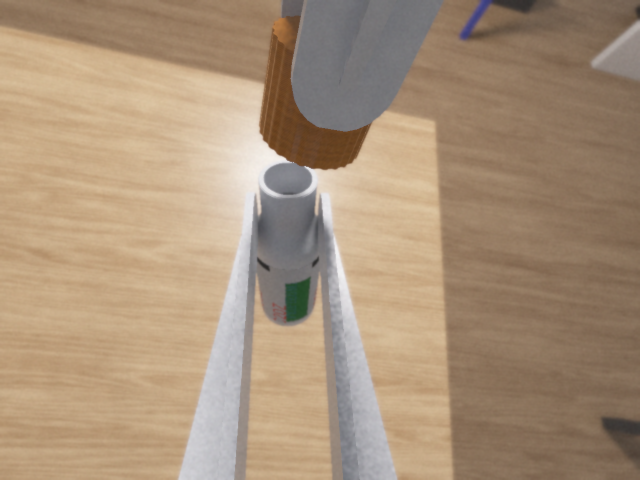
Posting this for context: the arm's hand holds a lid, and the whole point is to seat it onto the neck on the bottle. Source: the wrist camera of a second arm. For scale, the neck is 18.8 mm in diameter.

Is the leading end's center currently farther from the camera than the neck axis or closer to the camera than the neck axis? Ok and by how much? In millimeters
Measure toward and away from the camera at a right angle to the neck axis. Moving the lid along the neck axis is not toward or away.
10 mm closer

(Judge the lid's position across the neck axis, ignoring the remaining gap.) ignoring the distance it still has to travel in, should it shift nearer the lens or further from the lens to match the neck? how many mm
further from the lens, 10 mm
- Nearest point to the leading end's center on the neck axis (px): (287, 112)
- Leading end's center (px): (310, 136)
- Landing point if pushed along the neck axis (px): (306, 201)

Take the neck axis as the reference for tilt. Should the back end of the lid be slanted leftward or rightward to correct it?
It should be slanted leftward.

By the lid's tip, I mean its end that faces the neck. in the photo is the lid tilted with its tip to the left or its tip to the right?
left
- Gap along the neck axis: 22 mm
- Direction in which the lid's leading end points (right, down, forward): [-0.26, 0.61, 0.74]
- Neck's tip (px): (288, 177)
